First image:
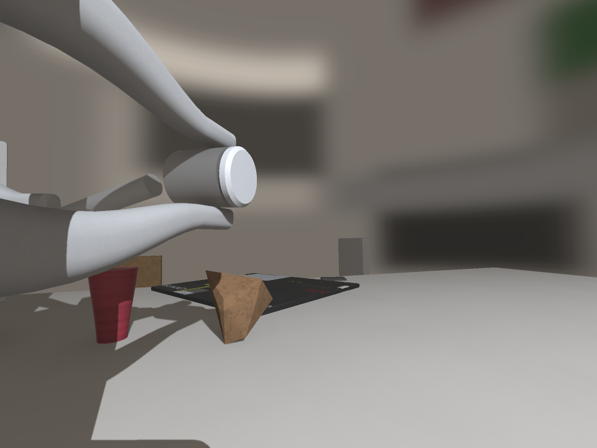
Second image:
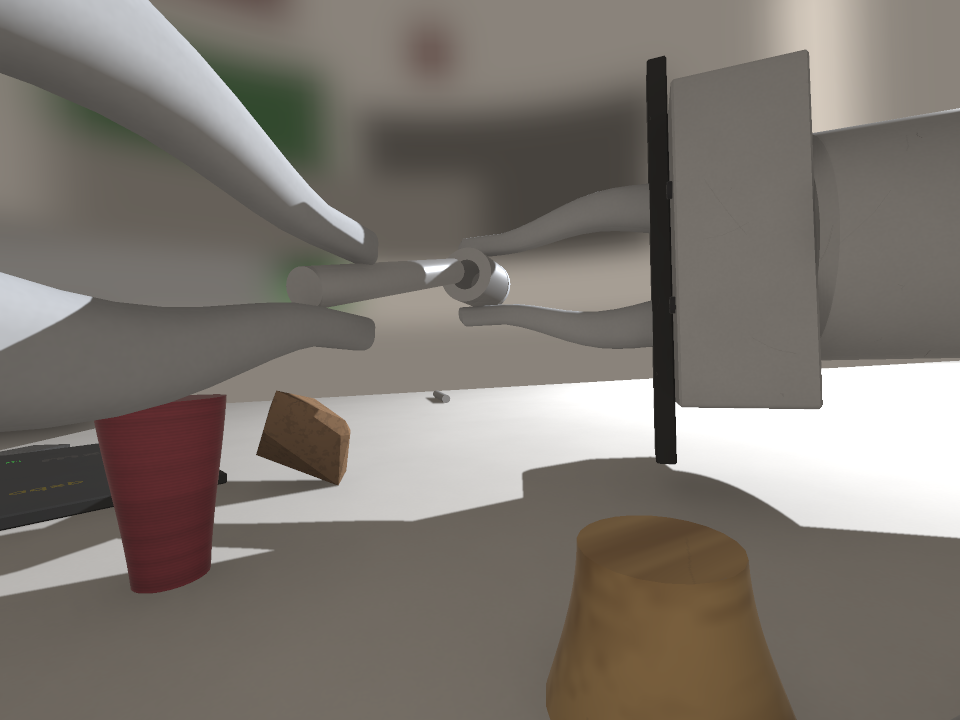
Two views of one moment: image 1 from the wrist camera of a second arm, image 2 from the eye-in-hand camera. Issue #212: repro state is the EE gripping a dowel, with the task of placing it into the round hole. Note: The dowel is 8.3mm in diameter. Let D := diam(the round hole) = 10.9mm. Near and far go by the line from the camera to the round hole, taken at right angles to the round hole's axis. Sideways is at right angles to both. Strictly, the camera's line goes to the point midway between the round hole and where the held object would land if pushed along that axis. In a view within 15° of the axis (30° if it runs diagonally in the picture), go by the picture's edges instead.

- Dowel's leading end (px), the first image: [153, 184]
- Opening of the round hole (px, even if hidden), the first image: [184, 179]
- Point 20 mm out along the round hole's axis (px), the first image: [140, 181]
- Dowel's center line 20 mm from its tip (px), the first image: [113, 199]
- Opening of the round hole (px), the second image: [465, 274]
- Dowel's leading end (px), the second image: [452, 271]
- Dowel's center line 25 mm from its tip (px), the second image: [418, 275]
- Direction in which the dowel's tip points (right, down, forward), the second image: [0.33, -0.23, 0.91]
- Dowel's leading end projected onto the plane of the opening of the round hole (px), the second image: [467, 278]
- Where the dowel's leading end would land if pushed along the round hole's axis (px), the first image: [182, 184]
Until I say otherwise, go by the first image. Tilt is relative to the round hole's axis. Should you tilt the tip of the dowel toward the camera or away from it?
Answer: toward
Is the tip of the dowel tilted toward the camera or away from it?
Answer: away
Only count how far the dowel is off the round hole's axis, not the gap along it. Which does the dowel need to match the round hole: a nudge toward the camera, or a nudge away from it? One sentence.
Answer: It needs a nudge away from the camera.
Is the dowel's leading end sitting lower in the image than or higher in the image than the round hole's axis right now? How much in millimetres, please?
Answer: 2 mm lower
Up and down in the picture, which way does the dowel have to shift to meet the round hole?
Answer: Up
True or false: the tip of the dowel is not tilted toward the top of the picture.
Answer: False
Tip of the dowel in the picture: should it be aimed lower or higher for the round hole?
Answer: lower
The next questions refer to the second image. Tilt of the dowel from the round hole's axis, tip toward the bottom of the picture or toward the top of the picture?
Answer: Up
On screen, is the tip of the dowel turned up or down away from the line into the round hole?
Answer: up
